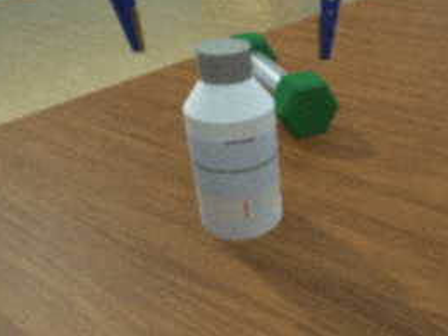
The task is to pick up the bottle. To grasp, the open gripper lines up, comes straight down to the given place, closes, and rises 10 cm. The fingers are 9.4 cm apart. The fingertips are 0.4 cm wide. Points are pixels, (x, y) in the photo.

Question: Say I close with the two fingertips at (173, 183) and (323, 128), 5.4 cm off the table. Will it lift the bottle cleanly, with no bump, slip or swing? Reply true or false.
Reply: false
